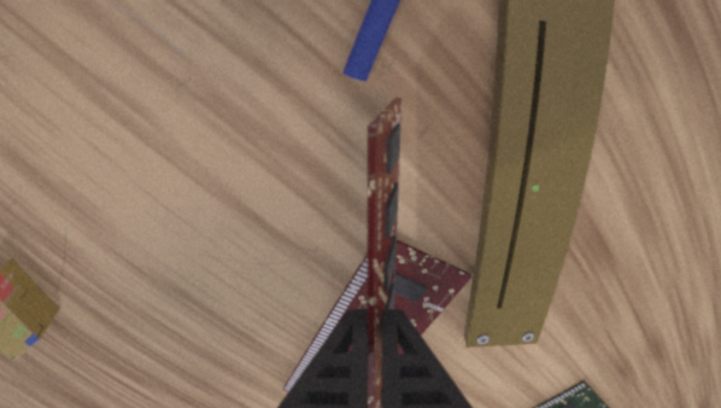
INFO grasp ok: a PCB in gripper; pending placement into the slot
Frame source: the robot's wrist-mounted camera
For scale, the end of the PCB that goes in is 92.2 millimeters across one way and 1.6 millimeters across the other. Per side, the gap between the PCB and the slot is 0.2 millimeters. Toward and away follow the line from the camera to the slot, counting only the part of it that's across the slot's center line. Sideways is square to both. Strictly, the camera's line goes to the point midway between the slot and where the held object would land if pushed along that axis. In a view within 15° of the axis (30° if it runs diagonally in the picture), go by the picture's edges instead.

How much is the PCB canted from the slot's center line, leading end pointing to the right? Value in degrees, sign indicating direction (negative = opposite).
7
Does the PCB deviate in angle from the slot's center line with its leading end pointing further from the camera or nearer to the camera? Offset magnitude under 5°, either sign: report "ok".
further
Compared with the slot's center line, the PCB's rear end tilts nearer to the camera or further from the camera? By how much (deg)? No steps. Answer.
nearer, 9°
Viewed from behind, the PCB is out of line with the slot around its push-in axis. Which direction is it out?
Clockwise
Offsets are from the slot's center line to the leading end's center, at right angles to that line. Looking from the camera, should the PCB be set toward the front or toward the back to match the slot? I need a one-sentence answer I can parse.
It should be set toward the front.
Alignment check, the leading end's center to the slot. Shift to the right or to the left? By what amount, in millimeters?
right, 41.7 mm
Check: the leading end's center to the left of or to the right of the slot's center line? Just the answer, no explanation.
left
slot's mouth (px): [523, 187]
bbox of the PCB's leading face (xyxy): [386, 106, 401, 369]
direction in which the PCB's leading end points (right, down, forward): [0.17, -0.57, 0.80]
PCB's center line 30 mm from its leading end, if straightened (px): [397, 340]
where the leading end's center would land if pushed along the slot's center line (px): [392, 249]
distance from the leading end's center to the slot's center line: 42.3 mm
